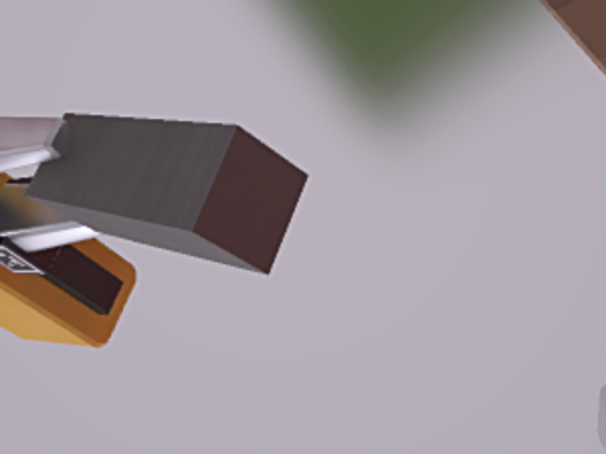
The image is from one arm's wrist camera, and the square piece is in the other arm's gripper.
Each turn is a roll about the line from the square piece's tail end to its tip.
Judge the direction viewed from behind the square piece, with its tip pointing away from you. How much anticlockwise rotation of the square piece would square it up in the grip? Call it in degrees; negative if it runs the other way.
8

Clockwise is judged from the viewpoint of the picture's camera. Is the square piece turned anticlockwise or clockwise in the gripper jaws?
anticlockwise

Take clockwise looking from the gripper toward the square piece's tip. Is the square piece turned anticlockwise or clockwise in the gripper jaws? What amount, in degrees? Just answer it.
clockwise, 8°
